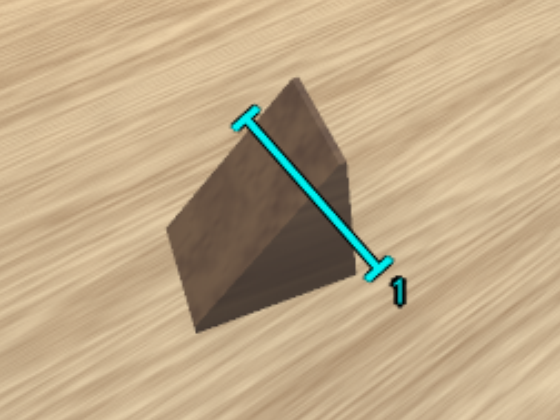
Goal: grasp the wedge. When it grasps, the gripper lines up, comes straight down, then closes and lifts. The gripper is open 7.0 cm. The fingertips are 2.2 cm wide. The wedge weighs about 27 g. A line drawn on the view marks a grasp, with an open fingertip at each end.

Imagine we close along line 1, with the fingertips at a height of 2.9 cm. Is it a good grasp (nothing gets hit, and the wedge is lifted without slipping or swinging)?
Yes
